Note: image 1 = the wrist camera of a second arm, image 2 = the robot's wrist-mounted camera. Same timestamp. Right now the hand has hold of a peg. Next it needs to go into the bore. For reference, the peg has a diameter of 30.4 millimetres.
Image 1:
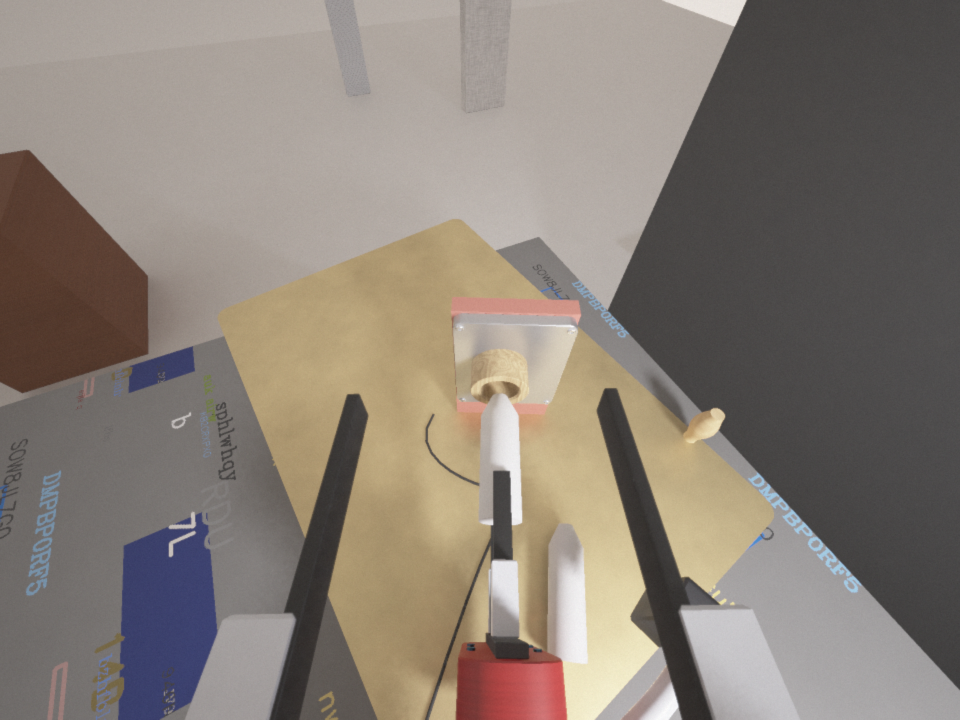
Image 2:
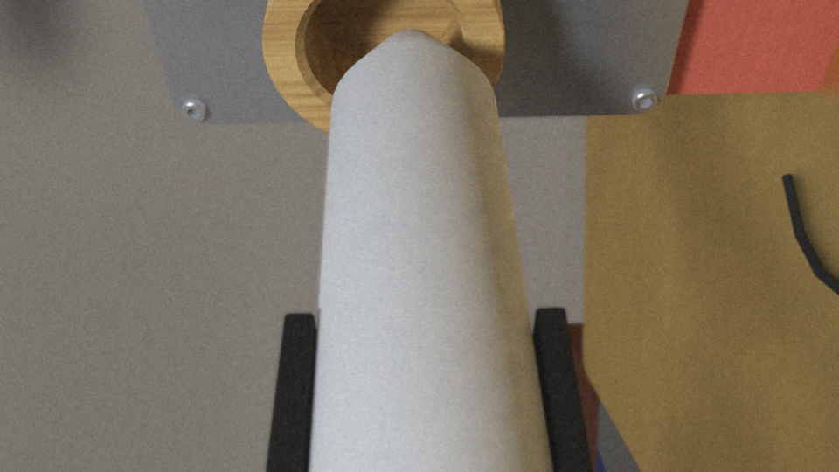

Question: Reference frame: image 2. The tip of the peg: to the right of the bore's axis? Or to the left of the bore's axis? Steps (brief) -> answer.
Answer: Tip at (411, 56), bore at (384, 53)
Gap along the axis ≈ 1.4 mm
Pushed straight in, it lands at (411, 52)
Its miss has a component of 27.0 px to the right
Scale that way ≈ 4.99 px/mm
Offset = 27.0 / 4.99 = 5.4 mm
=> right
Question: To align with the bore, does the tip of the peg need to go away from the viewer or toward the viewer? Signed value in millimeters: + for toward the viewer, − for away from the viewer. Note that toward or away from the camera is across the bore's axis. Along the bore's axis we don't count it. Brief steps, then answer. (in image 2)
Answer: Image 2: tip at (411, 56), bore at (384, 53)
Image 1: tip at (499, 396), bore at (499, 392)
Let g be the gap along the axis, d the offset away from image 2's camera, and s the offset to the right in image 2
s ≈ 5.4 mm
In image 2 it looks 0.2 mm out along the axis: 0.56 g + 0.83 d - 0.02 s = 0.2
In image 1 it looks 3.9 mm out along the axis: 0.87 g - 0.06 d + 0.49 s = 3.9
Solving: g = 1.4 mm, d = -0.6 mm
=> -0.6
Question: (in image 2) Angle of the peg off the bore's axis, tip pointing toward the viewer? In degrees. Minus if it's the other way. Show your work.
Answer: If it were straight, the peg would be seen about 34° from end-on
It's seen about 35° from end-on
Its tail end leans 35 - 34 = 1° away from the viewer, so its tip points toward the viewer
=> 1
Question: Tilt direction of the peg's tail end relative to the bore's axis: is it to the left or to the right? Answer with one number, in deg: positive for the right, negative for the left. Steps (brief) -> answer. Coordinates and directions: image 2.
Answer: Tip at (411, 56)
50 mm back along its center line: (419, 240)
If it were straight, that would be at (413, 239)
The difference has a component of 6.2 px to the right
At about 6.33 px/mm, that's 6.2 / 6.33 = 1.0 mm
Its tail end leans asin(1.0 / 50) = 1° that way, so its tip points to the left
=> 1
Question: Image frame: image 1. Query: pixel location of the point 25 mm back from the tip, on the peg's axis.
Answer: (499, 424)
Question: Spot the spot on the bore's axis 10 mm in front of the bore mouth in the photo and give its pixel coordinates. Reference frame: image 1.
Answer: (499, 402)
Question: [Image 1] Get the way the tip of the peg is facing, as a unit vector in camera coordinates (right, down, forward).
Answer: [0.02, -0.83, 0.55]
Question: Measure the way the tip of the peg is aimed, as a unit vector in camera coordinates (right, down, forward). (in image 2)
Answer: [-0.03, -0.73, 0.68]
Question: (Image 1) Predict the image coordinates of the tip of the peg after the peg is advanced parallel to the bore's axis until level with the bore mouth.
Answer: (499, 395)
